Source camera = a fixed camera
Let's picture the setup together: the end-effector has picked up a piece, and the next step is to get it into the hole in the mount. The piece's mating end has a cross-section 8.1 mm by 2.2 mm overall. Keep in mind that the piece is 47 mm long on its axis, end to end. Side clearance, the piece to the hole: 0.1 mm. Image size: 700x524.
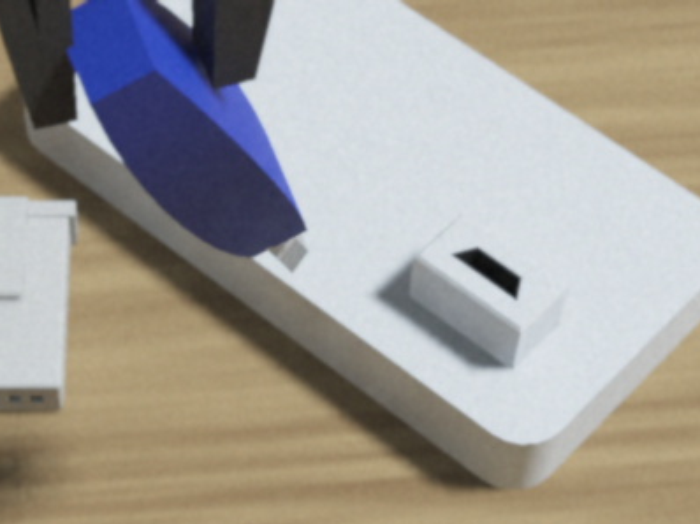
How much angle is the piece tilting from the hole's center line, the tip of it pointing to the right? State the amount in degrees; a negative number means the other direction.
15

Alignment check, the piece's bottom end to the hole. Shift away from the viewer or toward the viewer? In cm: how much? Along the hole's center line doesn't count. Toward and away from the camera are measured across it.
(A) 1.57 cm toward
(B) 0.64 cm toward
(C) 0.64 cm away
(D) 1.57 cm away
D

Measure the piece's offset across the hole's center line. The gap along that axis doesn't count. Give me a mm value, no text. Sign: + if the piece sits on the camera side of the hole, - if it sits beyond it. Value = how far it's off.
15.7

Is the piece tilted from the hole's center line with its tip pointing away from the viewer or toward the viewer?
away

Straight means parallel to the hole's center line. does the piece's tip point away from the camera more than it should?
yes

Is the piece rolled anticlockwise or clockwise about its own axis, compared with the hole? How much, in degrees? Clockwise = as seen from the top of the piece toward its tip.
clockwise, 29°

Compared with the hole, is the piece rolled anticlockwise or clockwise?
clockwise
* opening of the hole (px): [491, 269]
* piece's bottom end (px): [288, 231]
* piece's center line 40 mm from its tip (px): [138, 78]
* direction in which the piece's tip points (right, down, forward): [0.31, 0.14, 0.94]
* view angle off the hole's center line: 38°
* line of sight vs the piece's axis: 24°
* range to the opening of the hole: 22.1 cm
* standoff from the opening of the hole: 2.26 cm
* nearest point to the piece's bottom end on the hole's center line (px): [519, 126]
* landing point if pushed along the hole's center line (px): [281, 368]
